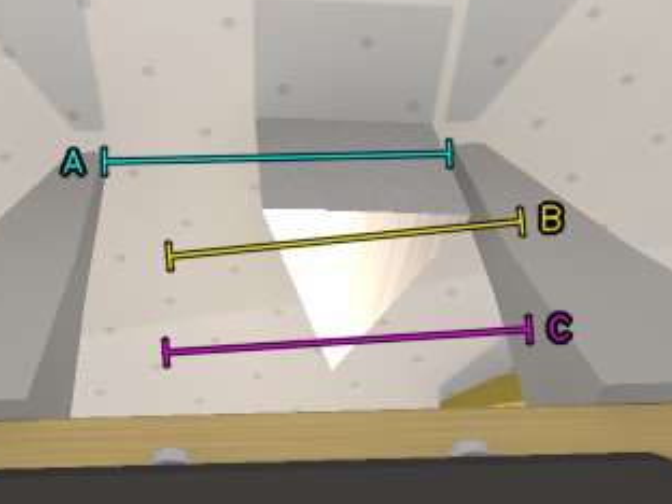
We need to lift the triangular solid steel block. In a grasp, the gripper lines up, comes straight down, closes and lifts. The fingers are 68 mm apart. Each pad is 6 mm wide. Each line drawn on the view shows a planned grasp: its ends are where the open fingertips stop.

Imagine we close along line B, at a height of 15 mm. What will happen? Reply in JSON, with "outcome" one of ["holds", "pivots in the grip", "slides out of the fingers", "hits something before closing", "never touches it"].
{"outcome": "holds"}
